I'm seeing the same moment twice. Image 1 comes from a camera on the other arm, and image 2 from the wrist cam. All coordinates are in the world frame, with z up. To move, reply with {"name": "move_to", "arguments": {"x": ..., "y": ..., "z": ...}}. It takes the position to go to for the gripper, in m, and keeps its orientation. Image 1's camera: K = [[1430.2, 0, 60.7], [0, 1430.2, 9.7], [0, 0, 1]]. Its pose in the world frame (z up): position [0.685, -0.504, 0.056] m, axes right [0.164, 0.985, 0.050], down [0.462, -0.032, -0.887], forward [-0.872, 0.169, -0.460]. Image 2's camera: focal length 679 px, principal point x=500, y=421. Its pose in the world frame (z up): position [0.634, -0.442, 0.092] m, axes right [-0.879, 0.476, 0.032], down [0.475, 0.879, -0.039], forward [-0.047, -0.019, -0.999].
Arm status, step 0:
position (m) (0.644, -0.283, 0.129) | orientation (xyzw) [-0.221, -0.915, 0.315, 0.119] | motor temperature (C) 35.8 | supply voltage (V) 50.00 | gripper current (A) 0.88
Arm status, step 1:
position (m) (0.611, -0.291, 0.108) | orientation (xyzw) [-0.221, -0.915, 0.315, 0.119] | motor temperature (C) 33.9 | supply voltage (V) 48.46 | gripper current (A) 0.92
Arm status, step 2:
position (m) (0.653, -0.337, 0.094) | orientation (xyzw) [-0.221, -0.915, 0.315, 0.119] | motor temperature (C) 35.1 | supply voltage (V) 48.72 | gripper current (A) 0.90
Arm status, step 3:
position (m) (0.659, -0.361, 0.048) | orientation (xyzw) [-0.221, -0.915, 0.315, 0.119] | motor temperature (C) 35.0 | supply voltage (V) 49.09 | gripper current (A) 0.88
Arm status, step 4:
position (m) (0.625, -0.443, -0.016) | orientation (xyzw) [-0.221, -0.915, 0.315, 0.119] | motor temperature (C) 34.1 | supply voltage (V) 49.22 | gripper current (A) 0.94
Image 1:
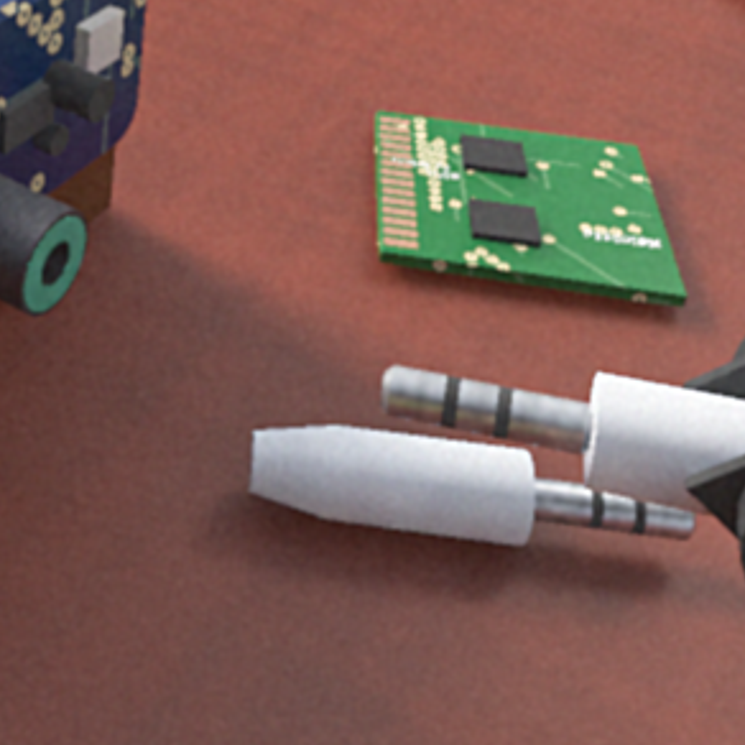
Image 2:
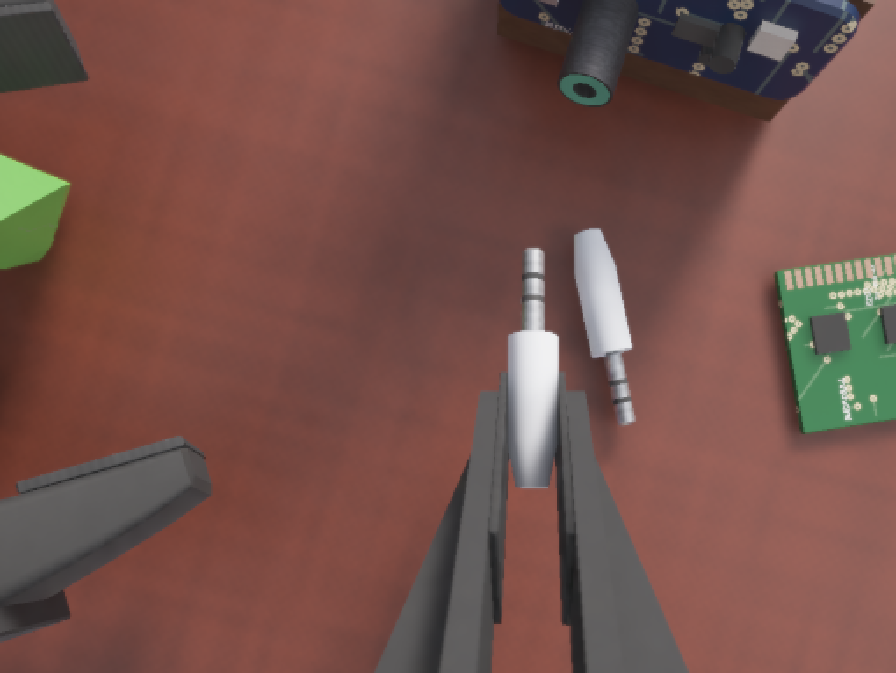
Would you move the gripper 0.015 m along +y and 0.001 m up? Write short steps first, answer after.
Now at (0.625, -0.443, -0.016)
Move by (0.000, 0.015, 0.001)
x: 0.625 + 0.000 = 0.625
y: -0.443 + 0.015 = -0.428
z: -0.016 + 0.001 = -0.015
=> {"name": "move_to", "arguments": {"x": 0.625, "y": -0.428, "z": -0.015}}
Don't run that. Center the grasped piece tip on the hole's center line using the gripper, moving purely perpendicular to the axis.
{"name": "move_to", "arguments": {"x": 0.625, "y": -0.443, "z": -0.019}}
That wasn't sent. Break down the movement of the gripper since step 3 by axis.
(-0.034, -0.082, -0.064)
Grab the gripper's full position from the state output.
(0.625, -0.443, -0.016)
